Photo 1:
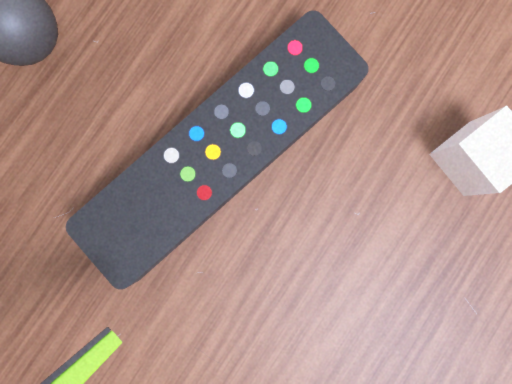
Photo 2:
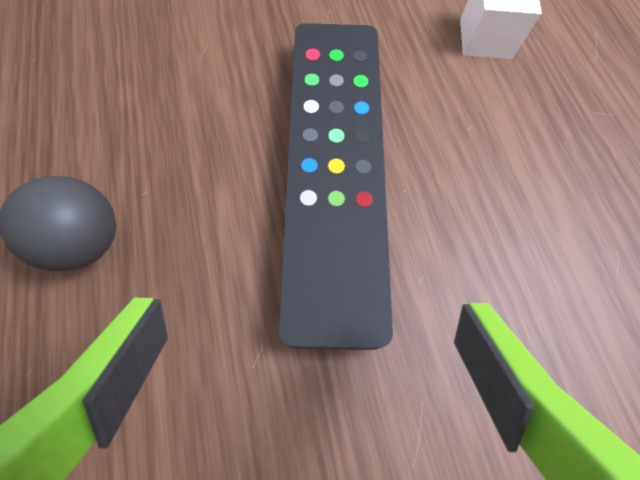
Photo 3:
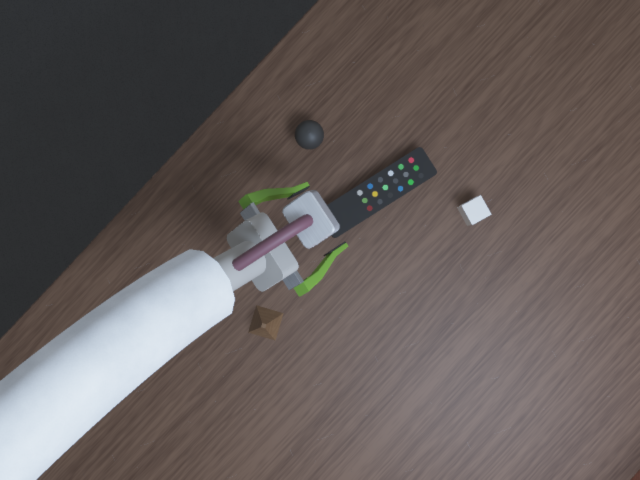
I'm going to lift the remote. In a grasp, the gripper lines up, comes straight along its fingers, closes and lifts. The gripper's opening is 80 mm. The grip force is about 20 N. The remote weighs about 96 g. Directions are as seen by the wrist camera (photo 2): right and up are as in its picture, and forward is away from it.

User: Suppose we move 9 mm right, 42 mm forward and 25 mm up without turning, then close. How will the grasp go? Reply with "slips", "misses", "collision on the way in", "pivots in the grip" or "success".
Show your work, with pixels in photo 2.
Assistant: Open fingertips: [234, 231] and [440, 235]
Their height above the table: 27 mm
Way in: clear.
Between the pads: nothing. They close 6 mm short of it.
Answer: misses
